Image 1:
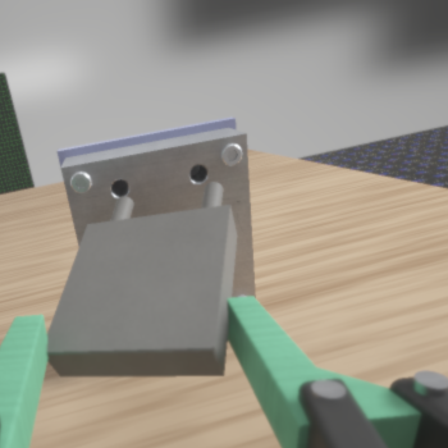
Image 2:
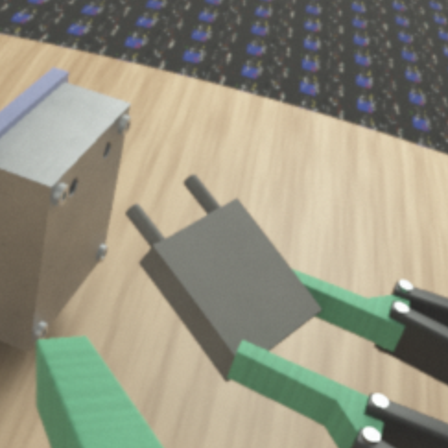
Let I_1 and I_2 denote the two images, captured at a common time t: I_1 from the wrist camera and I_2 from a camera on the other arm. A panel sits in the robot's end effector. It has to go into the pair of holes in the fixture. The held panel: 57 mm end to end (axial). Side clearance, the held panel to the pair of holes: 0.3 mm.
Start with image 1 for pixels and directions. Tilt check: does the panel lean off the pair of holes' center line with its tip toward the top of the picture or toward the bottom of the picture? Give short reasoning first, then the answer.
Tip at (168, 195)
50 mm back along its center line: (134, 338)
If it were straight, that would be at (201, 250)
The difference has a component of 100.0 px toward the bottom of the picture
At about 4.44 px/mm, that's 100.0 / 4.44 = 22.5 mm
Its back end leans asin(22.5 / 50) = 27° that way, so its tip points toward the top of the picture
So: Up

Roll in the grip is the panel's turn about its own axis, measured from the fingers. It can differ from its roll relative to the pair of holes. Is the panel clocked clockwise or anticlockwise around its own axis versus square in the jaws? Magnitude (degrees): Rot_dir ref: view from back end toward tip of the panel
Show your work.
Across its tip, its midline runs from (118, 203) to (222, 187)
Square in the fingers, that would run from (114, 190) to (223, 200)
So it's rolled about 17° anticlockwise
So: Anticlockwise, 17°

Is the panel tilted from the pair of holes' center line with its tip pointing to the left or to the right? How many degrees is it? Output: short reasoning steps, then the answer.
Tip at (168, 195)
50 mm back along its center line: (134, 338)
If it were straight, that would be at (201, 250)
The difference has a component of 58.3 px to the left
At about 4.83 px/mm, that's 58.3 / 4.83 = 12.1 mm
Its back end leans asin(12.1 / 50) = 14° that way, so its tip points to the right
So: Right, 14°

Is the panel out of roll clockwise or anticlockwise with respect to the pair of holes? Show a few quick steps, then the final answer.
Across its tip, its midline runs from (118, 203) to (222, 187)
Matched to the pair of holes, that would run from (116, 197) to (223, 193)
So it's rolled about 8° anticlockwise
So: Anticlockwise
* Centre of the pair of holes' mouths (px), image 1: (159, 181)
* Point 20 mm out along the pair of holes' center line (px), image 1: (166, 193)
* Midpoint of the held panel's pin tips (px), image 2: (160, 192)
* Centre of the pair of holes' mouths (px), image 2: (91, 167)
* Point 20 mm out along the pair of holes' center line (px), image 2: (151, 189)
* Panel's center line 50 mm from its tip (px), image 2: (262, 326)
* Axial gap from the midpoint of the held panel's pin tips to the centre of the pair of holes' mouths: 23.1 mm
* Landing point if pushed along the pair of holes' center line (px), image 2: (91, 166)
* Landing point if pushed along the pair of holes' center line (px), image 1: (159, 180)
